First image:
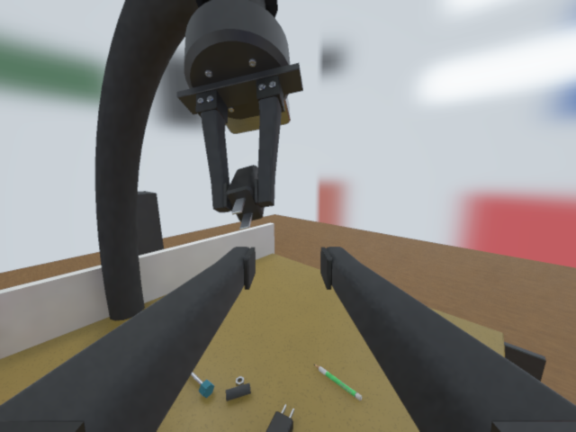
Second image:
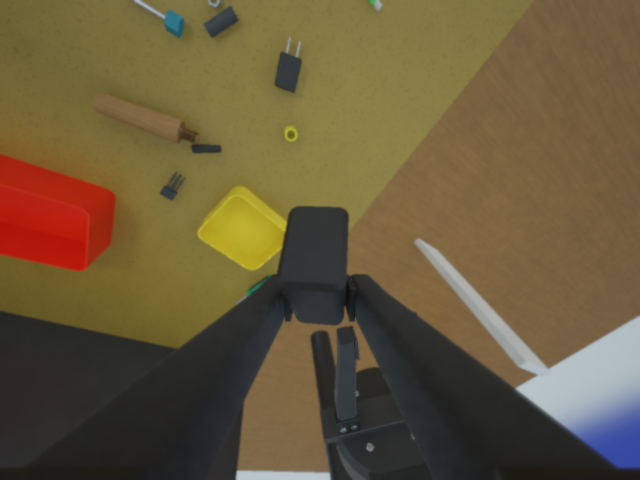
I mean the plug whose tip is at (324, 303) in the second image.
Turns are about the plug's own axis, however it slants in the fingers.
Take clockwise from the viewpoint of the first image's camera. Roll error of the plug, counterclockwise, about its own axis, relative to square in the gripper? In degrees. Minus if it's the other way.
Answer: 5
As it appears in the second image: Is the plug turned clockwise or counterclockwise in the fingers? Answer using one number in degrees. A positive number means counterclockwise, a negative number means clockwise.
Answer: -5
